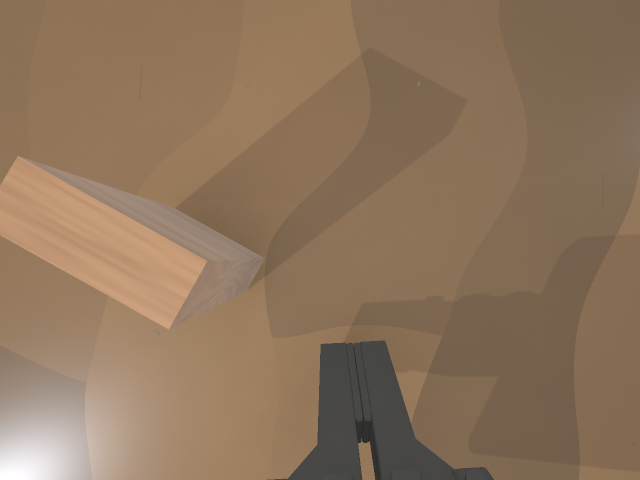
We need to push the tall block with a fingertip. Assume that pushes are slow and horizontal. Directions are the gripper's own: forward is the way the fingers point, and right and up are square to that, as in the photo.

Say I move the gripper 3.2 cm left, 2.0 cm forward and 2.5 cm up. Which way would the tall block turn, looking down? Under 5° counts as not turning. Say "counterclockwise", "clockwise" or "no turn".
counterclockwise

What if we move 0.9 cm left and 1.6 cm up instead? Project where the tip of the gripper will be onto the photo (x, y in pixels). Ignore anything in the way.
(324, 323)
